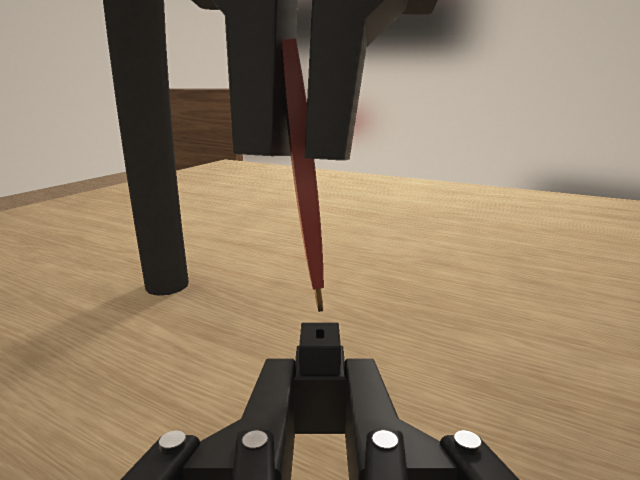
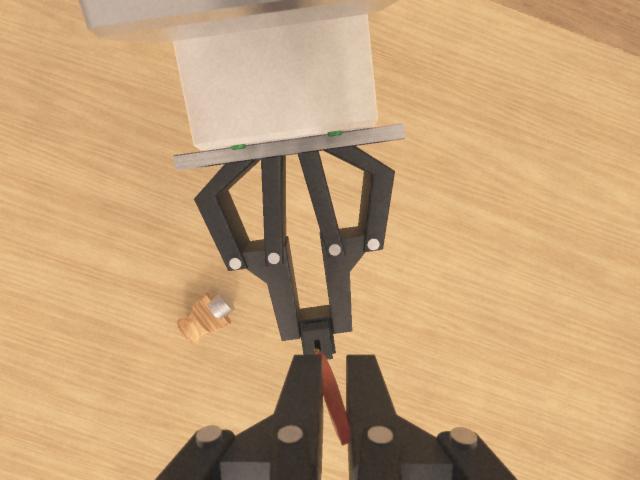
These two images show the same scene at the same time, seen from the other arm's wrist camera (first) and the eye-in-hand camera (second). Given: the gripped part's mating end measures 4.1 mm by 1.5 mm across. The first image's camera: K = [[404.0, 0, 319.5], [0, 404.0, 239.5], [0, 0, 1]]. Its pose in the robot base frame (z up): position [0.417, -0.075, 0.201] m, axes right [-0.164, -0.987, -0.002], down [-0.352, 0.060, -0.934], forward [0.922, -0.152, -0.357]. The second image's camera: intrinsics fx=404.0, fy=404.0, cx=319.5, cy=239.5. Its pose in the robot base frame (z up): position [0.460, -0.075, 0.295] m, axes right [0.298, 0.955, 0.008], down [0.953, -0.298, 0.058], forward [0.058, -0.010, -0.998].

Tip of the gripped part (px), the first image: (319, 308)
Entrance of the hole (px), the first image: (319, 333)
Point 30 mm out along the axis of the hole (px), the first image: (319, 225)
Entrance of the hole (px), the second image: (317, 345)
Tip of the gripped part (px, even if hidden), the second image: (317, 353)
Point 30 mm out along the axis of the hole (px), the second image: (318, 382)
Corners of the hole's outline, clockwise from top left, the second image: (314, 340), (319, 339), (321, 350), (315, 351)
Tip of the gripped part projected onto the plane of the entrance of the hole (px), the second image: (317, 345)
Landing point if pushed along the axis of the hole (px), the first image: (319, 333)
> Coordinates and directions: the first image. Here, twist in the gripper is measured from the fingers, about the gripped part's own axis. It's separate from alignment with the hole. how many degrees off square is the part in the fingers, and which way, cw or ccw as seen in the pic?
16° ccw
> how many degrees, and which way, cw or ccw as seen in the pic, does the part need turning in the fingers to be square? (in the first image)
16° cw
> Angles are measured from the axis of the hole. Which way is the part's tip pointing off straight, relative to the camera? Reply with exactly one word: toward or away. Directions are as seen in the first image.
away
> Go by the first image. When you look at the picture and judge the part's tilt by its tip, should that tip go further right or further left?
The tip should go further left.
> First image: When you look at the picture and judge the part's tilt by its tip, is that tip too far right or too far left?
The tip is too far right.
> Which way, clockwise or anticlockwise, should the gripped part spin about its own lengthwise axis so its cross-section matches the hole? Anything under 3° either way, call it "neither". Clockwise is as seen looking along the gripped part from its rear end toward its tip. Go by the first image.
Clockwise
